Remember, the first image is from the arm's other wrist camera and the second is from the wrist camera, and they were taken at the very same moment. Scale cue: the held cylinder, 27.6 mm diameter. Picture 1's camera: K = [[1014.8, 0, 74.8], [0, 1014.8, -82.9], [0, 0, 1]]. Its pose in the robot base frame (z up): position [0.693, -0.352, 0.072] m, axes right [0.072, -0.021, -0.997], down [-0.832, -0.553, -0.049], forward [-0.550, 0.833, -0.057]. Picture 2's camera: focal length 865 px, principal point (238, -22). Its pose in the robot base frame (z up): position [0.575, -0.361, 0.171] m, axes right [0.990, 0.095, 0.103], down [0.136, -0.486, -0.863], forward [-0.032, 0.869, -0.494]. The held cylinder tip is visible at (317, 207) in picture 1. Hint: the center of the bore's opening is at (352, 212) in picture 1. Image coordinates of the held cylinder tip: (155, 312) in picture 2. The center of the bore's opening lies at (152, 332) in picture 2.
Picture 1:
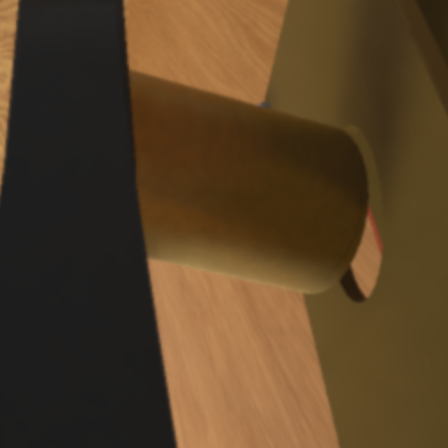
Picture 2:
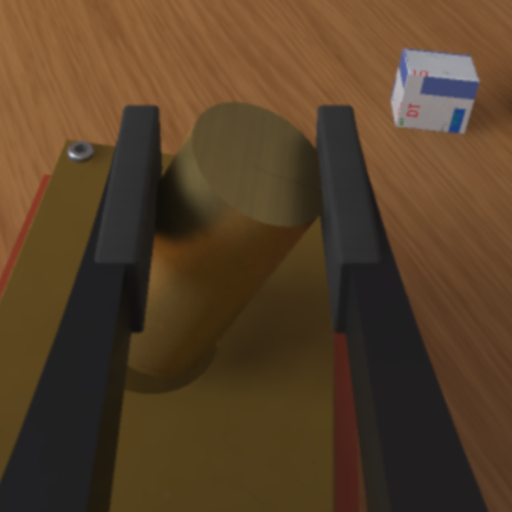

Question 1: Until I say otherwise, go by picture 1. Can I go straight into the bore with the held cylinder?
Not yet. Tilt the held cylinder's back end 10° toward the bottom of the picture and 17° away from the viewer, pivoting on its leading end. Then push it straight in.
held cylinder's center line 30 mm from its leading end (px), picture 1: (158, 167)
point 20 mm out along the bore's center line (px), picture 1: (234, 208)
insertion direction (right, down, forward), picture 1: [1.00, 0.05, 0.06]
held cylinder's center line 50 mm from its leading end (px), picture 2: (260, 162)
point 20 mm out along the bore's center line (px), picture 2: (157, 266)
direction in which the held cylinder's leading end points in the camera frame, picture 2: [-0.43, 0.74, 0.52]
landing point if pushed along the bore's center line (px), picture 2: (154, 331)
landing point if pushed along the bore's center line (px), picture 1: (352, 209)
